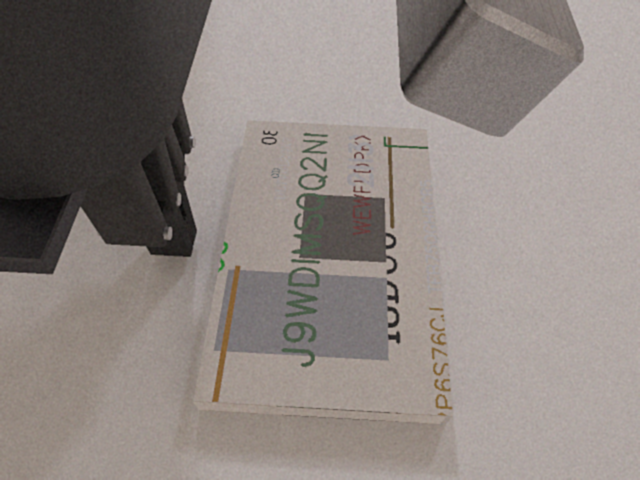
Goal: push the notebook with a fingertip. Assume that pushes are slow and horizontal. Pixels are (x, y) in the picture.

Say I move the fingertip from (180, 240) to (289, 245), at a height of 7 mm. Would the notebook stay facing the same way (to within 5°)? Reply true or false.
true
